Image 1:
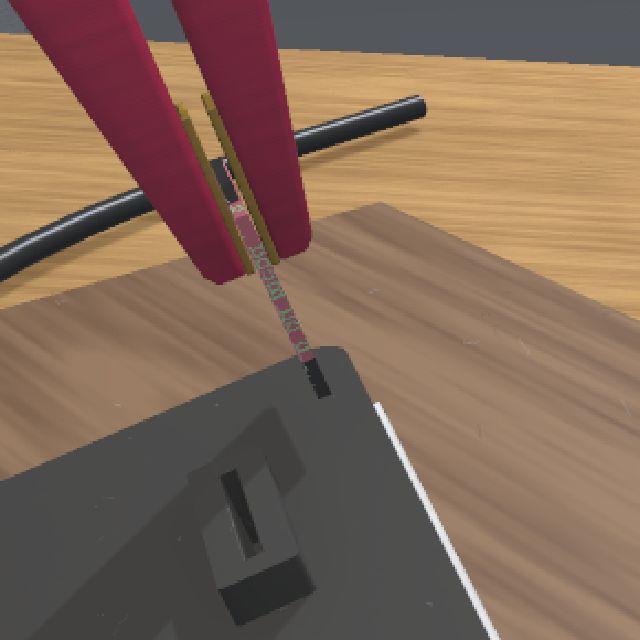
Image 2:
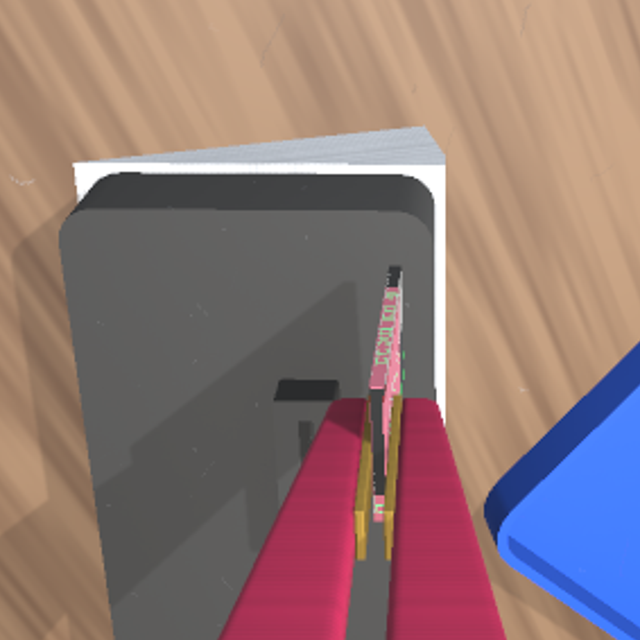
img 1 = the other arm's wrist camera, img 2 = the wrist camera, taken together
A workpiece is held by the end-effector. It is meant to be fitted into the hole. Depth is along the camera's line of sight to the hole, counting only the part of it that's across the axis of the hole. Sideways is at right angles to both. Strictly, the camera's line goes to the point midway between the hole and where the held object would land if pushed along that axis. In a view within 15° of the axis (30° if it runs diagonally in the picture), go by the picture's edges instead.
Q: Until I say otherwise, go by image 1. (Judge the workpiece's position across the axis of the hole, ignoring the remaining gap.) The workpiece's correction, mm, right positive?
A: -17.9 mm
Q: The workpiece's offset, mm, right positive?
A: 17.9 mm
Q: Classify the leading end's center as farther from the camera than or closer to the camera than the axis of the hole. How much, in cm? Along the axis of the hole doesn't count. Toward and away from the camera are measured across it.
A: 3.21 cm farther
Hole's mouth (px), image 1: (239, 511)
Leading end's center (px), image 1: (310, 363)
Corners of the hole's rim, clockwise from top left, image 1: (218, 475), (234, 467), (262, 551), (244, 559)
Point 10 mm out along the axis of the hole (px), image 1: (211, 453)
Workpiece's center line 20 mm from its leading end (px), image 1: (259, 254)
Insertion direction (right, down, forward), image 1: [0.26, 0.83, 0.49]
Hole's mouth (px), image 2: (307, 477)
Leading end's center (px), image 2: (396, 325)
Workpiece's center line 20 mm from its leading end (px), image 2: (386, 401)
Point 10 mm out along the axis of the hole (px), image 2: (299, 517)
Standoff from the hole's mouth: 0.05 cm
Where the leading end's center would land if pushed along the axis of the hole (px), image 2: (396, 324)
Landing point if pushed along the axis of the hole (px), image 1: (311, 365)
